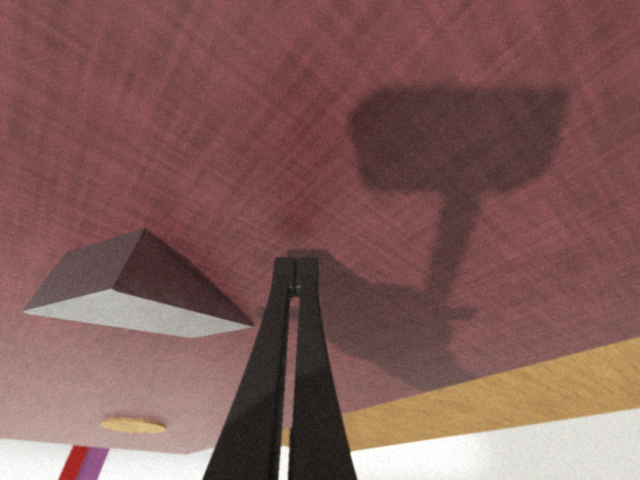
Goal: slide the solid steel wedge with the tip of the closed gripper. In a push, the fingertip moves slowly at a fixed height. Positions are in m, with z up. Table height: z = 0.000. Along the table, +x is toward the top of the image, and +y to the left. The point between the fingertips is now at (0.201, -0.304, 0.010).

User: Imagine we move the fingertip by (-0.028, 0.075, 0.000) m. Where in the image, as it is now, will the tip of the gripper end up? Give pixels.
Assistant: (154, 295)

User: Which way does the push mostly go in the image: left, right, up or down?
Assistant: left

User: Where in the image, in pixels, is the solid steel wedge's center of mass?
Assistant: (150, 298)

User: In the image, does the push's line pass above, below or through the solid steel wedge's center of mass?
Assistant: Through it

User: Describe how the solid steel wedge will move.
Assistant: It slides along with almost no turn.

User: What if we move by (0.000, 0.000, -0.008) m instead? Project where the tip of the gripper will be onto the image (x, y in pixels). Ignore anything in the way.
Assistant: (297, 248)
